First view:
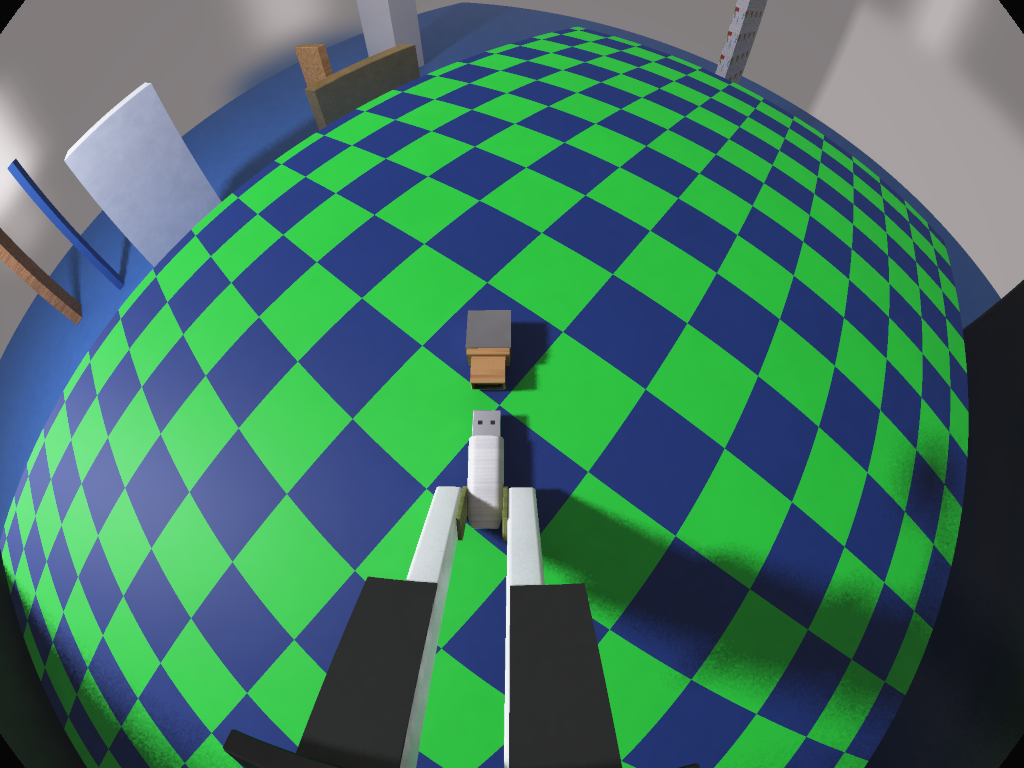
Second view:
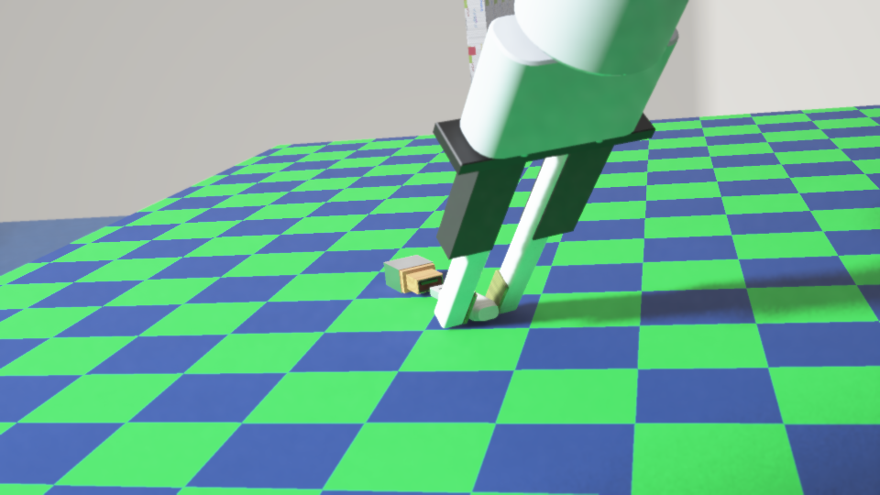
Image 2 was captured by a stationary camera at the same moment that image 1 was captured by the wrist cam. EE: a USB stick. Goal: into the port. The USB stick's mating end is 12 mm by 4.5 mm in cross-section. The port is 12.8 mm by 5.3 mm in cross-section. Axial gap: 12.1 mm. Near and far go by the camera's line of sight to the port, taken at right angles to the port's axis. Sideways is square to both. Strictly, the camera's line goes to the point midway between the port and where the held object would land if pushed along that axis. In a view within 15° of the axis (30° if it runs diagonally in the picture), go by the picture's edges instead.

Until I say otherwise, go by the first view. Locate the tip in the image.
(487, 411)
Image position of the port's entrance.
(488, 386)
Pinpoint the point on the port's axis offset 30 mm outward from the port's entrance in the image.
(486, 451)
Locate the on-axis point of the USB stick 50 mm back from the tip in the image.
(485, 527)
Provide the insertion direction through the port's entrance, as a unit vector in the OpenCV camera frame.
[0.00, -0.92, 0.40]
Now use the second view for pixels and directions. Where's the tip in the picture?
(440, 289)
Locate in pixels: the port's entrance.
(430, 284)
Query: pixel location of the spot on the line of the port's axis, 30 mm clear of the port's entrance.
(456, 297)
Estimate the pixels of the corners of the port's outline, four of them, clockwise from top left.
(419, 281), (440, 276), (441, 286), (420, 291)
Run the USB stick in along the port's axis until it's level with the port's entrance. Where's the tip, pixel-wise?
(430, 284)
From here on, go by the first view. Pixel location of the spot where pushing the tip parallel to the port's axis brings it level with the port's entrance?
(487, 386)
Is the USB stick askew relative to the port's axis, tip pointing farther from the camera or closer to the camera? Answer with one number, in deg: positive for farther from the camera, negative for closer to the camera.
0.0
